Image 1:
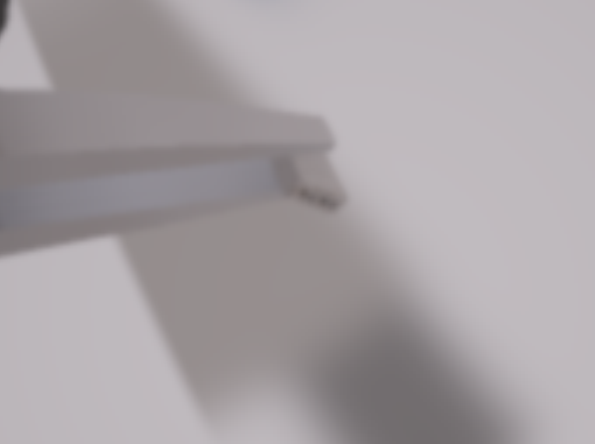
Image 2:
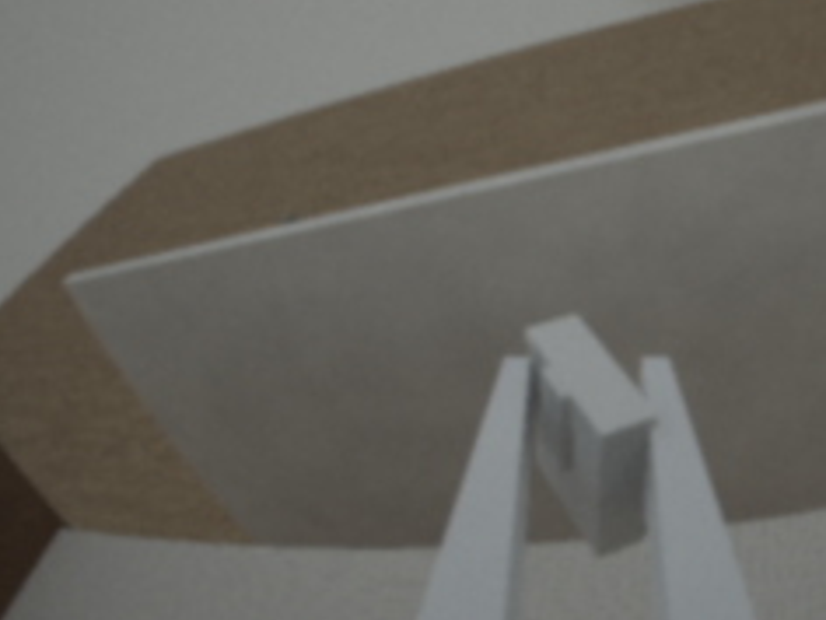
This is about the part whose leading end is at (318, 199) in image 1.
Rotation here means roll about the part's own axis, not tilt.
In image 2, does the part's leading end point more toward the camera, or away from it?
Away
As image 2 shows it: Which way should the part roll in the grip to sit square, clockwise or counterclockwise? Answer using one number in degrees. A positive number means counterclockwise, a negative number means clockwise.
-26
